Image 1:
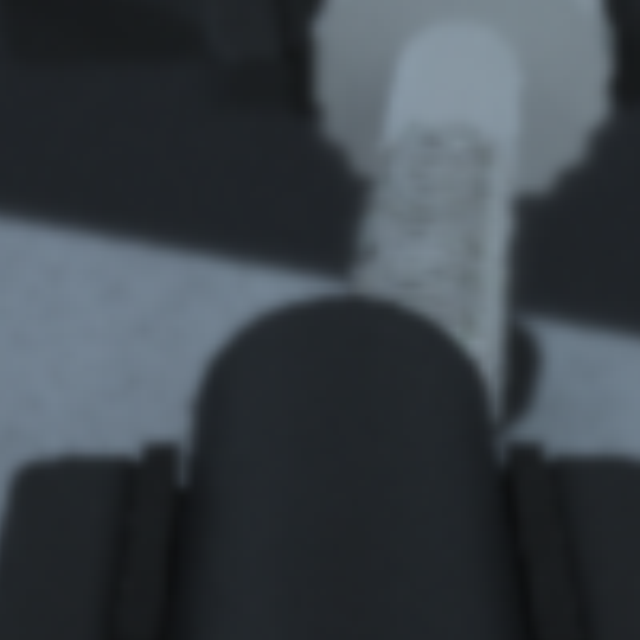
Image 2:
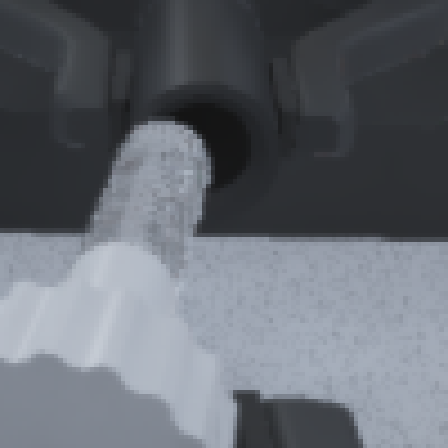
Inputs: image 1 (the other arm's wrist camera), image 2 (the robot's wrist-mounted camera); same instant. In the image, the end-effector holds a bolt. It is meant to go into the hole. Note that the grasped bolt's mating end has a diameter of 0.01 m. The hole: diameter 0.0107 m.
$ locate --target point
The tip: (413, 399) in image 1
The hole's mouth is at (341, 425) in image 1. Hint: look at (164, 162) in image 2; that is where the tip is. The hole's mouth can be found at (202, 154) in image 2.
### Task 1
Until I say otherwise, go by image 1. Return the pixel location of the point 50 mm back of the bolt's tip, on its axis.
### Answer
(461, 60)
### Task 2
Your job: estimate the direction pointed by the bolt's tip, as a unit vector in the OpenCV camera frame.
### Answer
[-0.13, 0.38, -0.92]
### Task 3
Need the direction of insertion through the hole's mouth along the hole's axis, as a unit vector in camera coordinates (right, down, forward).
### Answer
[0.00, 0.38, -0.92]
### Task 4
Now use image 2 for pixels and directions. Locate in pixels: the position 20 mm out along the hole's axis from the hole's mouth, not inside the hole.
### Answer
(206, 241)
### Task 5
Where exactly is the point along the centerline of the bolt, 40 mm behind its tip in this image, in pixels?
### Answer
(96, 369)
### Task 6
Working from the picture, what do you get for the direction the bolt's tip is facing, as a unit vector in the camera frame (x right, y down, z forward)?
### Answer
[0.22, -0.38, 0.90]
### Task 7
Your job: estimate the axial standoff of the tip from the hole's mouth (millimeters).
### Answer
2.6 mm
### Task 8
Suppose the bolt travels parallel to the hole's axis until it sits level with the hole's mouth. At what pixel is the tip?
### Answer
(164, 152)
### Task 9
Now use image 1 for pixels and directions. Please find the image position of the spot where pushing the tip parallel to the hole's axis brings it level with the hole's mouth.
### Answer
(415, 425)
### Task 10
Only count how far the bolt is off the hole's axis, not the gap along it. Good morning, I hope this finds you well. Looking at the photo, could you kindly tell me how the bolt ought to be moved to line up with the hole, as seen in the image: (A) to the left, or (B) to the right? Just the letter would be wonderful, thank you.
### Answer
A
